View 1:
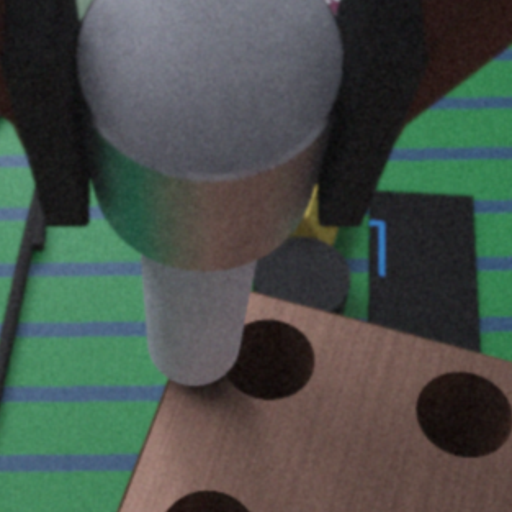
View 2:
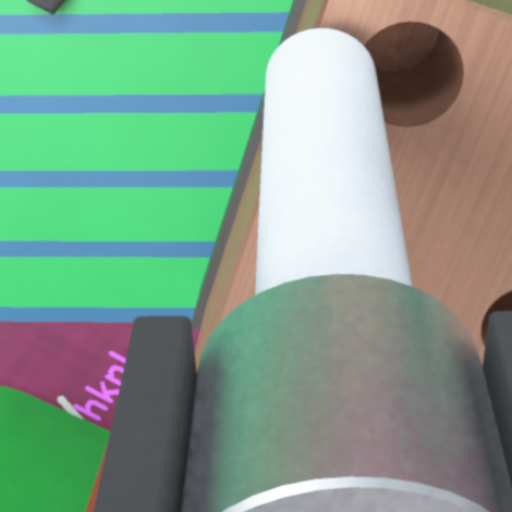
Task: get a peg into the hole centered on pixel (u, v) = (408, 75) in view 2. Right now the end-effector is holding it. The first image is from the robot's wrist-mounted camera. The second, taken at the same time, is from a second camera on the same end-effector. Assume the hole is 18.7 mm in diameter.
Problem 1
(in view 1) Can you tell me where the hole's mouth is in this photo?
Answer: [268, 358]
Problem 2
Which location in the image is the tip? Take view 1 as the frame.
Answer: [193, 342]
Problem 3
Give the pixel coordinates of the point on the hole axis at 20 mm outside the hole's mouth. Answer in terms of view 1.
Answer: [274, 305]
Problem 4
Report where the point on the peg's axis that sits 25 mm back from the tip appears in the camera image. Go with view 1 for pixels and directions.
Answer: [196, 295]
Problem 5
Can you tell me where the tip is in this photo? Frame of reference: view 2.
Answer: [320, 76]
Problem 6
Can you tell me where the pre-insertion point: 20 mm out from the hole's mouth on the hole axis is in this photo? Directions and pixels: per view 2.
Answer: [420, 111]
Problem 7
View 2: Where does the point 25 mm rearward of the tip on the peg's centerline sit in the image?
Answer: [325, 156]
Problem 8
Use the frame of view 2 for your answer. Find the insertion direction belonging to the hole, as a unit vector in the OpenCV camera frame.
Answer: [0.04, -0.38, 0.92]
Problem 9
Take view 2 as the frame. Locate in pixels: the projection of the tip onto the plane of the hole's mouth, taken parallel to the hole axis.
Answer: [320, 69]
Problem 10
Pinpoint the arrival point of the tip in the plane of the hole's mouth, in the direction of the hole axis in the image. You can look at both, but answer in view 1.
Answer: [193, 354]
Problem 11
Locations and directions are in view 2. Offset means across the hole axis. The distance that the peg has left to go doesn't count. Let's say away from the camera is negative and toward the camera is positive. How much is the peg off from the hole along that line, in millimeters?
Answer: +4 mm
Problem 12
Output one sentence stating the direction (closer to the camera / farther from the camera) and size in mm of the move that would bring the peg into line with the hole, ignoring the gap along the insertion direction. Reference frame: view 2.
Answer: Move it 4 mm farther from the camera.
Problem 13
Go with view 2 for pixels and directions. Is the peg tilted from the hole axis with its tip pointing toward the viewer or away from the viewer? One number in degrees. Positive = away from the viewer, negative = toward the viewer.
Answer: -11
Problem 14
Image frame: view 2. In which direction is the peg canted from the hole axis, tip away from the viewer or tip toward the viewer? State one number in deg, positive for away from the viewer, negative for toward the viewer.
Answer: -11
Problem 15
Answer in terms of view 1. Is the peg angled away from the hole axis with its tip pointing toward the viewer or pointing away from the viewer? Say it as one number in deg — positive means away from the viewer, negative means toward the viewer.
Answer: 11
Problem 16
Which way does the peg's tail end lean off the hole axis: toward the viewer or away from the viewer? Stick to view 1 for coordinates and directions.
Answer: Toward
